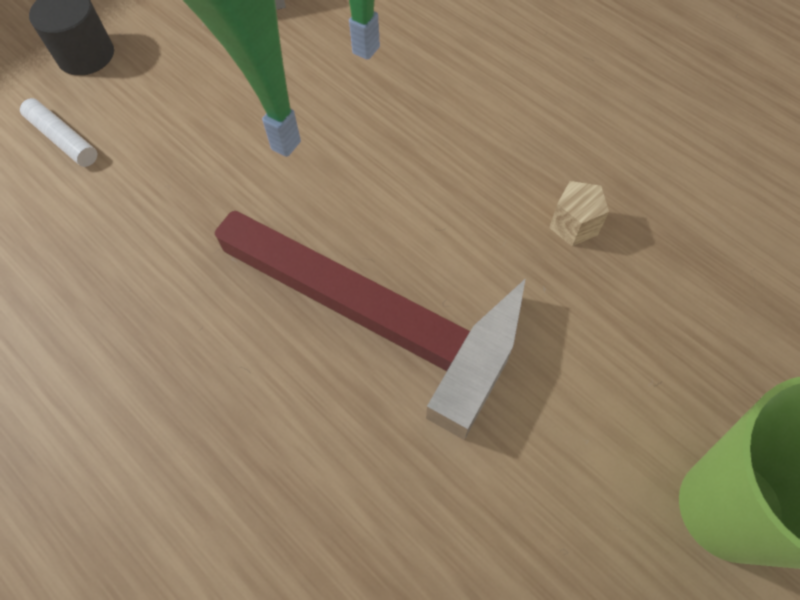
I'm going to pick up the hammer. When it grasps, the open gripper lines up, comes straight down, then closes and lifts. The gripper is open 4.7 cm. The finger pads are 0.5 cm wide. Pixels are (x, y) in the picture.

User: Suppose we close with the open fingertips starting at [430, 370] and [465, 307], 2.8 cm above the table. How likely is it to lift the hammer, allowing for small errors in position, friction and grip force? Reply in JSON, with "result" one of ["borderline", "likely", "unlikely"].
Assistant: {"result": "unlikely"}
